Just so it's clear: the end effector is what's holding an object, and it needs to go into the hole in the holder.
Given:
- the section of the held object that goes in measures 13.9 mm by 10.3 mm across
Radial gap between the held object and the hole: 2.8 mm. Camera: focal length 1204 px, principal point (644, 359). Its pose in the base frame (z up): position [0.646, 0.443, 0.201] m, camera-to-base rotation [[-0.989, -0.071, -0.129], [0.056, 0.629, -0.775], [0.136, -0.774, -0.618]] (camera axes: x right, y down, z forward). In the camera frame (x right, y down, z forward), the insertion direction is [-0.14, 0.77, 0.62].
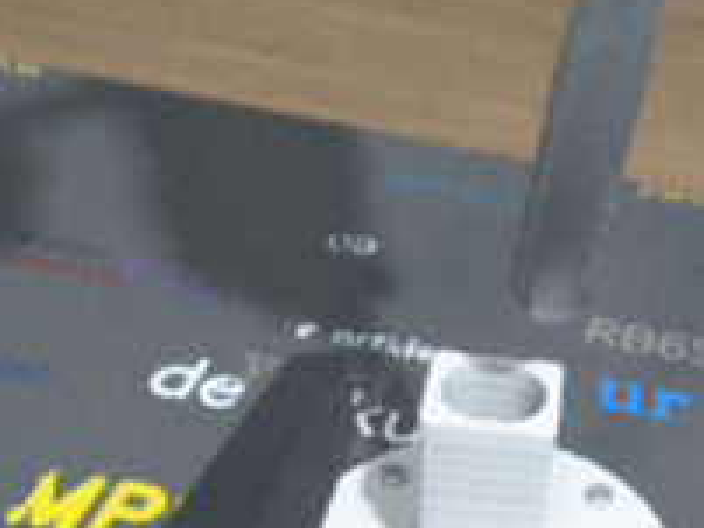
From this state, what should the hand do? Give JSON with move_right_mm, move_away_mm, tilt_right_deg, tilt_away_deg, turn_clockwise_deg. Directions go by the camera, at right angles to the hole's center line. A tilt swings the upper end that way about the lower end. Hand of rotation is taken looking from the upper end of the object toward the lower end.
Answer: {"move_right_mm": -7.4, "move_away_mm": 0.6, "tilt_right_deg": -6, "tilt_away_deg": -4, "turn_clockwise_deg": 7}
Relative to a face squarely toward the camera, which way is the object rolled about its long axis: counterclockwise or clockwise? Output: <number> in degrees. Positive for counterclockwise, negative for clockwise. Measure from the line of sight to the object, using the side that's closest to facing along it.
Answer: 11
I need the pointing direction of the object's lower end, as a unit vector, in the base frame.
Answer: [0.11, 0.06, -0.99]
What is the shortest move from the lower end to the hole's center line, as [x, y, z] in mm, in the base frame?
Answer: [7.4, -0.8, 0.0]
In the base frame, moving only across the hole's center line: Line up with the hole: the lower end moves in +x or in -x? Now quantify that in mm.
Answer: +x, 7 mm
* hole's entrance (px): (493, 392)
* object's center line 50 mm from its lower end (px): (612, 30)
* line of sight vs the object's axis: 58°
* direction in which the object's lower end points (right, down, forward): [-0.24, 0.80, 0.55]
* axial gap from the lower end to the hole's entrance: 19 mm
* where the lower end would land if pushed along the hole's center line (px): (535, 397)
